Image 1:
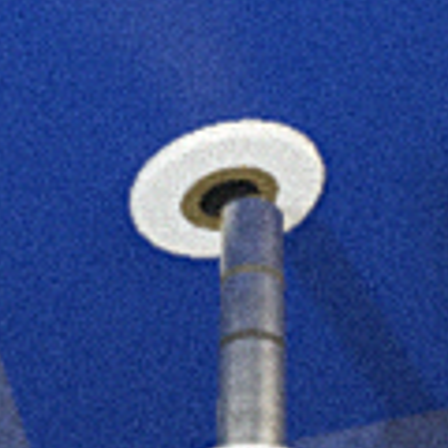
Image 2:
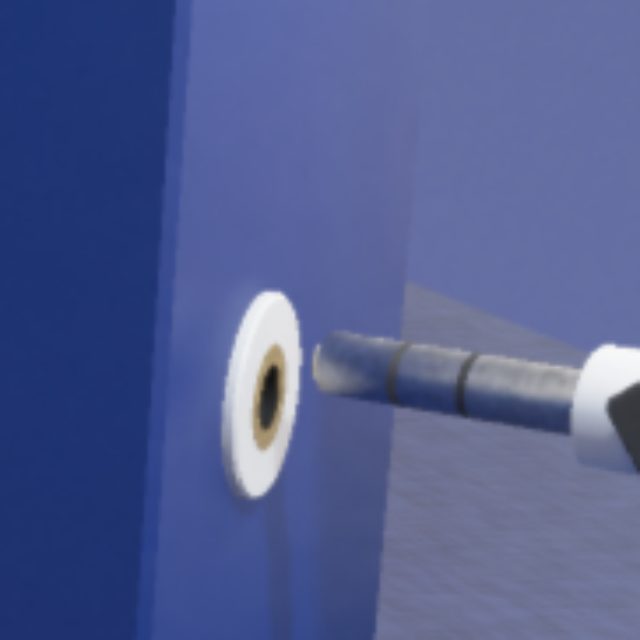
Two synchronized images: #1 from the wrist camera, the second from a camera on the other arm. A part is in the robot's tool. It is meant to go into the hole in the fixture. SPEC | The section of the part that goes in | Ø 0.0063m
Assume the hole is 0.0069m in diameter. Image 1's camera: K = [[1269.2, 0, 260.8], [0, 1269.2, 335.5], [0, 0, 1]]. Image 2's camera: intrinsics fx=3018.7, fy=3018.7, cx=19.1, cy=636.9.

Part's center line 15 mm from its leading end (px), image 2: (457, 383)
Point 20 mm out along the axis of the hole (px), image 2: (463, 422)
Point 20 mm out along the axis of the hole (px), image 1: (274, 355)
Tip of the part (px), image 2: (323, 361)
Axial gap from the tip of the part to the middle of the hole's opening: 0.50 cm
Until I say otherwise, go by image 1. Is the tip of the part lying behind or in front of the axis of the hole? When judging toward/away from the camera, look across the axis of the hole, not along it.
In front
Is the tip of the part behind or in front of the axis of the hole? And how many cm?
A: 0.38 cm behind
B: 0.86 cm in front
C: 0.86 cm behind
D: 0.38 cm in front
D
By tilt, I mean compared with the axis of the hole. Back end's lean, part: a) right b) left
b
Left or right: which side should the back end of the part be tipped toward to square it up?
Right
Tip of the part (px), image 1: (252, 209)
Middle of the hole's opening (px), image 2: (269, 397)
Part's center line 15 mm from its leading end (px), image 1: (251, 333)
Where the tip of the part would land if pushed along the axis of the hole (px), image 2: (276, 355)
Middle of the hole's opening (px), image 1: (229, 198)
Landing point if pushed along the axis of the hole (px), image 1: (241, 172)
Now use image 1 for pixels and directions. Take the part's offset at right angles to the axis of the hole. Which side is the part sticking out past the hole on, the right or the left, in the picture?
right
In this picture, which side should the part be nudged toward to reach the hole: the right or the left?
It should be nudged toward the left.
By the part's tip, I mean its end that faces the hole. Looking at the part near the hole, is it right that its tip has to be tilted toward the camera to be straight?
Yes
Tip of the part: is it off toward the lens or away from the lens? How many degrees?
Away from the lens, 3°
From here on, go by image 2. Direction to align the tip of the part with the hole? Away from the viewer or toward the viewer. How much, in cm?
0.04 cm toward
